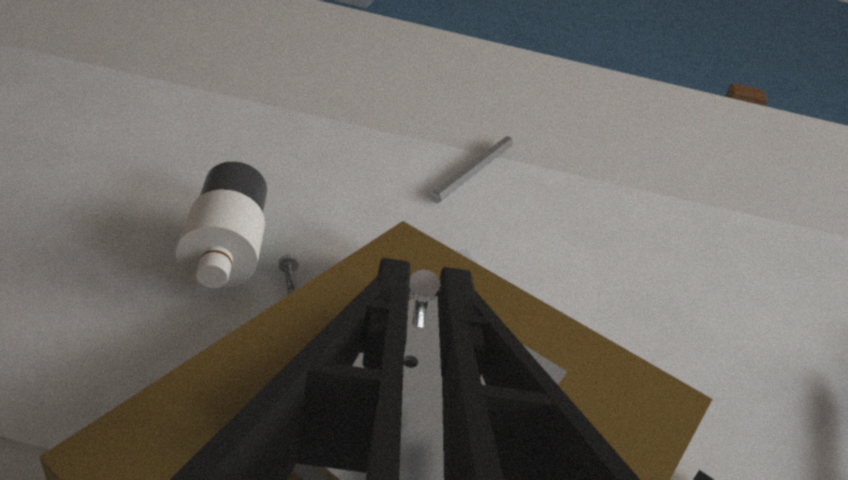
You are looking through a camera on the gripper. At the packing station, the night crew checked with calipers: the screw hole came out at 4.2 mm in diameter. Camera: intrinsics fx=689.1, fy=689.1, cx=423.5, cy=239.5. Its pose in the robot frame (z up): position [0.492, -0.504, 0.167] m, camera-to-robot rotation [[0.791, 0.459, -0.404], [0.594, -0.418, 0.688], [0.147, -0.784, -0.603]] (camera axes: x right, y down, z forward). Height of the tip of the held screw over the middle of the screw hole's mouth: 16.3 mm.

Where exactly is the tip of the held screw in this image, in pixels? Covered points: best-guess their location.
x=418, y=323
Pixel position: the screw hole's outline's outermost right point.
x=418, y=363
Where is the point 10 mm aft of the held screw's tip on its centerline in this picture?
x=421, y=301
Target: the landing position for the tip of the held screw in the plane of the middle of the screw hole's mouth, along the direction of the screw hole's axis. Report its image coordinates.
x=409, y=369
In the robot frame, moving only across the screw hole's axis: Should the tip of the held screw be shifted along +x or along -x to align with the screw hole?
-x
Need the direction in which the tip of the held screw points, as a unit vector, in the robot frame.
[-0.11, 0.25, -0.96]
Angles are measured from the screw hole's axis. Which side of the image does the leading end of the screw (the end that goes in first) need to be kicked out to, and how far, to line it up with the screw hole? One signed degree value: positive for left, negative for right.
1.6°
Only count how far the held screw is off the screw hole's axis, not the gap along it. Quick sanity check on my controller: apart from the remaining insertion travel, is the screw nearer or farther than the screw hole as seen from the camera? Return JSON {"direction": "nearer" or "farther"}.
{"direction": "nearer"}
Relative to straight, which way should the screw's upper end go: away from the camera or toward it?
Its upper end should go away from the camera.
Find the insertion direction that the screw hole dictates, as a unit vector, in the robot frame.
[0.00, 0.00, -1.00]
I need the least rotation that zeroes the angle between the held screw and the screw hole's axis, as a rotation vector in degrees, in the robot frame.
[-15, -6, 0]
